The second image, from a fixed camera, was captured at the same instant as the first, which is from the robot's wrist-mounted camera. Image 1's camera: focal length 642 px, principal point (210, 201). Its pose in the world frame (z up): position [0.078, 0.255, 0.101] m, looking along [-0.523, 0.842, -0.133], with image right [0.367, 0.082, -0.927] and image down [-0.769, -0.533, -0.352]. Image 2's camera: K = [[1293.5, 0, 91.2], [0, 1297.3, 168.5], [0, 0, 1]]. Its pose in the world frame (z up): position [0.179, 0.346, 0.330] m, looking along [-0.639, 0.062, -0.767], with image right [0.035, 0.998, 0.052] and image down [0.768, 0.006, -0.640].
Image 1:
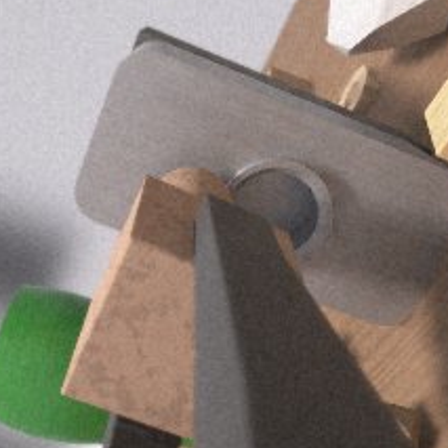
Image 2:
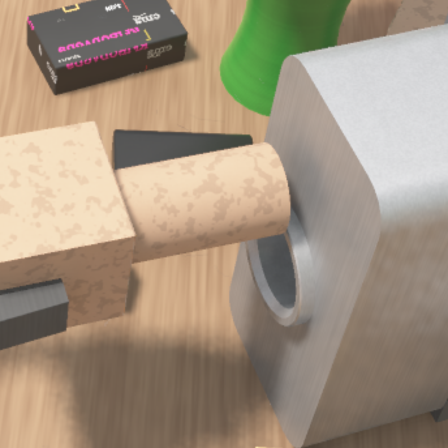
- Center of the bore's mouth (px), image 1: (275, 217)
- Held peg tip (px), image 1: (191, 204)
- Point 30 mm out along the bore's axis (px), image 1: (289, 255)
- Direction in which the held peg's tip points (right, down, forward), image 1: [-0.01, -0.34, 0.94]
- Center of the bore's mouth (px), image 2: (270, 261)
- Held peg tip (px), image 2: (271, 188)
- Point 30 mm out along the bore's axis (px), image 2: (163, 287)
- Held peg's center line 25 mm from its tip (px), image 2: (177, 206)
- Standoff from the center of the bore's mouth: 1.7 mm
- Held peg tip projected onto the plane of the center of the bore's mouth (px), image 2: (278, 186)
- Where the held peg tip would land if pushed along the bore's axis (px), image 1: (191, 203)
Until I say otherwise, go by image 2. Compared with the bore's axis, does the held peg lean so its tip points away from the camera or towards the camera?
Towards
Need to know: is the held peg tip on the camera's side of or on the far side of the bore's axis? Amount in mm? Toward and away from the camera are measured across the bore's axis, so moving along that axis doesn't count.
17.9 mm to the camera's side
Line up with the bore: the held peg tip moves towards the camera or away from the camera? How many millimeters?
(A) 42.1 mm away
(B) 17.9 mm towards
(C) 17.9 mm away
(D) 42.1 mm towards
C
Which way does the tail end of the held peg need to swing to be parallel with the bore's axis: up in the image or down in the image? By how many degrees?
2° down
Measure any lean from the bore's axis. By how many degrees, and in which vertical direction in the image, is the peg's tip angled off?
2° down
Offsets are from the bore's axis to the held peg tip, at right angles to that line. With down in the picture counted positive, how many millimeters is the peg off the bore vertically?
-18.1 mm
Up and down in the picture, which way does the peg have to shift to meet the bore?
Down
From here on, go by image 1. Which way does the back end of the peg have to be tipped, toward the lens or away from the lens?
Toward the lens
